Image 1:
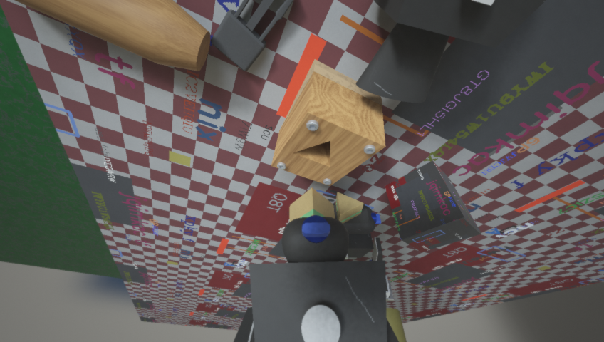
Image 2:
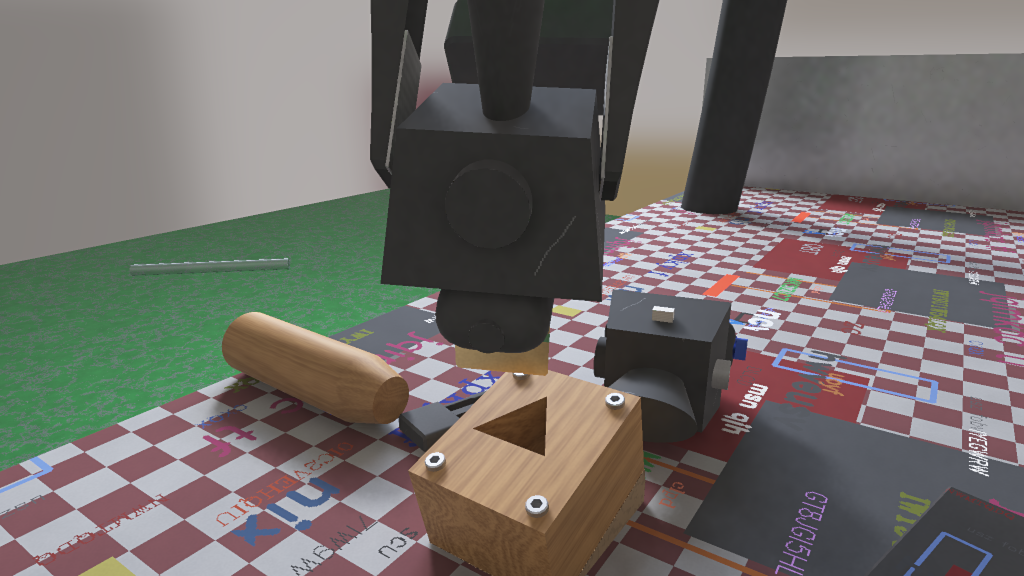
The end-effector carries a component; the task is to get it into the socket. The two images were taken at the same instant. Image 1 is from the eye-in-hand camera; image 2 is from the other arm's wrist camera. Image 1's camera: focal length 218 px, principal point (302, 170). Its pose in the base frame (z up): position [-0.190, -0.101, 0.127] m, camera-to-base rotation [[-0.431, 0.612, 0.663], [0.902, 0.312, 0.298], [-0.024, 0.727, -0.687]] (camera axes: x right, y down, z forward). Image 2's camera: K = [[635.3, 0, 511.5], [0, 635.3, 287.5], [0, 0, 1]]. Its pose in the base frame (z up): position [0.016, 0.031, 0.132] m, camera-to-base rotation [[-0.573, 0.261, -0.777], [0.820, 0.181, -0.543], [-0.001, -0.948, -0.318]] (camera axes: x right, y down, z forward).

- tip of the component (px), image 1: (311, 199)
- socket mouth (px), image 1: (317, 154)
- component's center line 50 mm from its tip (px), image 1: (317, 316)
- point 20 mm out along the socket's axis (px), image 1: (313, 185)
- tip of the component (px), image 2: (505, 356)
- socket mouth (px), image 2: (521, 425)
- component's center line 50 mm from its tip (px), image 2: (506, 177)
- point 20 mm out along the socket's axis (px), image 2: (511, 370)
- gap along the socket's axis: 26.6 mm
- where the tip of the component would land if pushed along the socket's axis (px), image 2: (518, 431)
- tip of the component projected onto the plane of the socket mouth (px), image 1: (316, 156)

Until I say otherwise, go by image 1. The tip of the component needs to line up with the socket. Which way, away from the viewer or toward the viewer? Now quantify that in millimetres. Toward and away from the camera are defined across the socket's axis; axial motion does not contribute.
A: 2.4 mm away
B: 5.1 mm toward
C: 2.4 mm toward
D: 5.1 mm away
C

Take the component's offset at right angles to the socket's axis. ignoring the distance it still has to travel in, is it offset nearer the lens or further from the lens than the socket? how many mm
further from the lens, 2.4 mm

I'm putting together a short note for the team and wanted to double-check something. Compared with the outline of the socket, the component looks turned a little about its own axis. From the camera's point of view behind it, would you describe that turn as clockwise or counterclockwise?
Counterclockwise

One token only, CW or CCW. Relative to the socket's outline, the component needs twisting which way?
CW

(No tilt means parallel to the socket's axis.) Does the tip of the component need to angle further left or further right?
Further right

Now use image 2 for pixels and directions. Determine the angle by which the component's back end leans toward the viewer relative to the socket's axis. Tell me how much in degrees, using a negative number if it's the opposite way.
2
